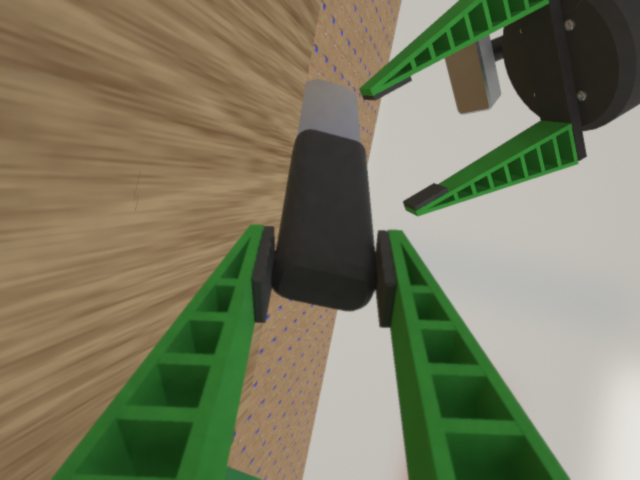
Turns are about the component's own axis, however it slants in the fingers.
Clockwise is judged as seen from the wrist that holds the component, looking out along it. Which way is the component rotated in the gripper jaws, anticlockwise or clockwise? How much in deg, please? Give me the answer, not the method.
Clockwise, 13.8 degrees

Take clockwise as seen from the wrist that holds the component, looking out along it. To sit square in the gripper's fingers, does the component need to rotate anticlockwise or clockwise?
Anticlockwise

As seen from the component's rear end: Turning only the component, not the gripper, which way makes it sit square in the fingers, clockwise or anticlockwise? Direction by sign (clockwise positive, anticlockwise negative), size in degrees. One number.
-13.8

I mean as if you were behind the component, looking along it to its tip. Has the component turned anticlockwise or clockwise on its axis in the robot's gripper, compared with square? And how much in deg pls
Clockwise, 13.8 degrees
